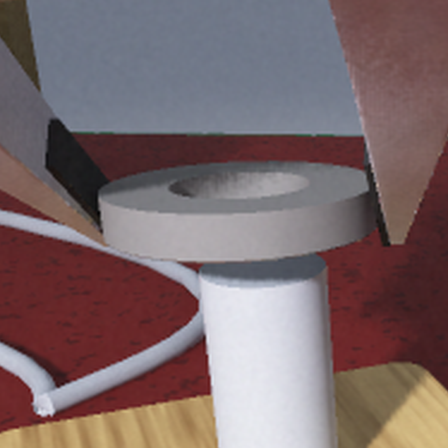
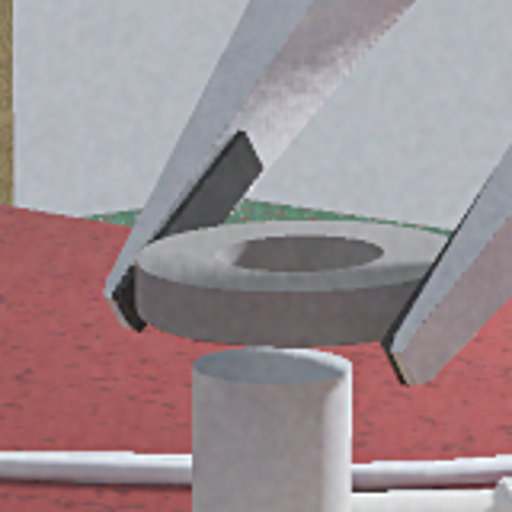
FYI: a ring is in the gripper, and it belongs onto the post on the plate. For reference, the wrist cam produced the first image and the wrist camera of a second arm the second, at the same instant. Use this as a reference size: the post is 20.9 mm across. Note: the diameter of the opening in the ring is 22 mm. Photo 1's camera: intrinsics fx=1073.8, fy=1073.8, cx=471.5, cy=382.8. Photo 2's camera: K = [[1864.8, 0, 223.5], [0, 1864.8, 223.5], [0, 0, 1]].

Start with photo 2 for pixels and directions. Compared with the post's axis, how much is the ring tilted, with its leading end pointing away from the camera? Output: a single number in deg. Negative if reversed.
2
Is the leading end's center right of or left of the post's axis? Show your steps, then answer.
Leading end at [300, 305], post at [272, 365]
Gap along the axis ≈ 7.7 mm
Pushed straight on, it lands at [299, 362]
Its miss has a component of 27.3 px right
Scale that way ≈ 7.62 px/mm
Offset = 27.3 / 7.62 = 3.6 mm
Answer: Right
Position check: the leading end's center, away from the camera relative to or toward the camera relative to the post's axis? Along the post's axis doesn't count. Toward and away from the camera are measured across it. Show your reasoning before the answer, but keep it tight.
Photo 2: leading end at [300, 305], post at [272, 365]
Photo 1: leading end at [243, 228], post at [262, 267]
Let g be the gap along the axis, d the offset away from photo 2's camera, and s the offset to the right in photo 2
s ≈ 3.6 mm
In photo 2 it looks 7.8 mm out along the axis: 0.97 g + 0.23 d = 7.8
In photo 1 it looks 6.4 mm out along the axis: 0.95 g - 0.27 d - 0.14 s = 6.4
Solving: g = 7.7 mm, d = 1.5 mm
Answer: Away
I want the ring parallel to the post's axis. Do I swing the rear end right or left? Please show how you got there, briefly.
Leading end at [300, 305]
10 mm back along its center line: [299, 230]
If it were straight, that would be at [301, 230]
The difference has a component of 2.5 px left
At about 7.7 px/mm, that's 2.5 / 7.7 = 0.3 mm
Its rear end leans asin(0.3 / 10) = 2° that way, so its leading end points right
Answer: Right
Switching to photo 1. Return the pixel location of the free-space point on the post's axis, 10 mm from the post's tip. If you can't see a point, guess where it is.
[257, 208]
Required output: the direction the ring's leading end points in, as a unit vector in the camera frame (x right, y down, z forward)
[0.01, 0.93, 0.37]
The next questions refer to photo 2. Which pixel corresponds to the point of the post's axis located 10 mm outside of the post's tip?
[273, 290]
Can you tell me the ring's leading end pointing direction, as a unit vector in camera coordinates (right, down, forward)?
[0.03, 0.98, 0.20]
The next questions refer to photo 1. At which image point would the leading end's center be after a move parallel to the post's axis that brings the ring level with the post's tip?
[248, 274]
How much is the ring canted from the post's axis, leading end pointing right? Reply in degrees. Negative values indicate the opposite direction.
-1
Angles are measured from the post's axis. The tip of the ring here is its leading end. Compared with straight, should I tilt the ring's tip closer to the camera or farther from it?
Farther from the camera.
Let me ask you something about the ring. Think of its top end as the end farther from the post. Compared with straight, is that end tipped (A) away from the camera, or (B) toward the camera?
A
